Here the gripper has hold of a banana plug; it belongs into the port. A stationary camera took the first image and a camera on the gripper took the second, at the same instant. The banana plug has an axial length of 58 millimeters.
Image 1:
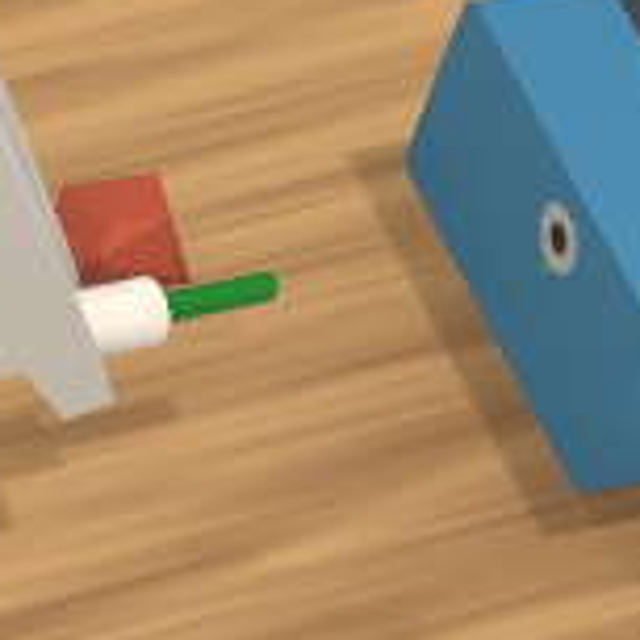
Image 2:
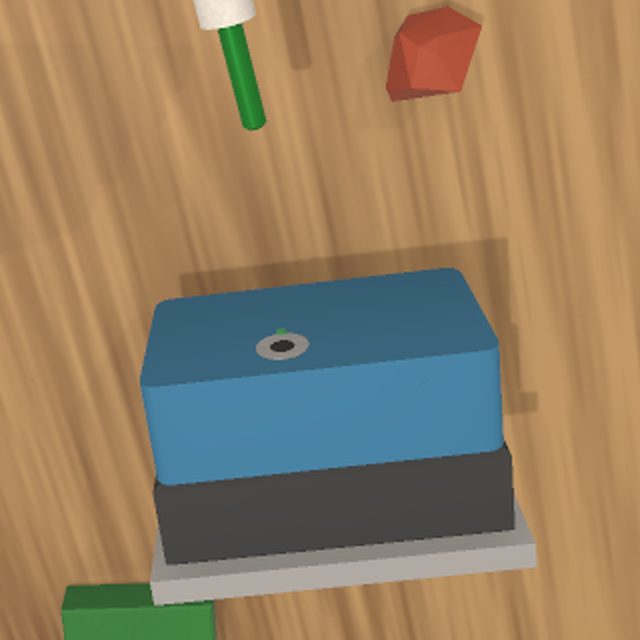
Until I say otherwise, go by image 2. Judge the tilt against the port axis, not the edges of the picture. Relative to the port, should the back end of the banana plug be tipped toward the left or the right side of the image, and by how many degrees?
Toward the right side, 7 degrees

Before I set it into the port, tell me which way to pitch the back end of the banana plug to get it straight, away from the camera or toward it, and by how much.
Away from the camera by 5°

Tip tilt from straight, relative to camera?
5° away from the camera.

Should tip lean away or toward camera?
toward
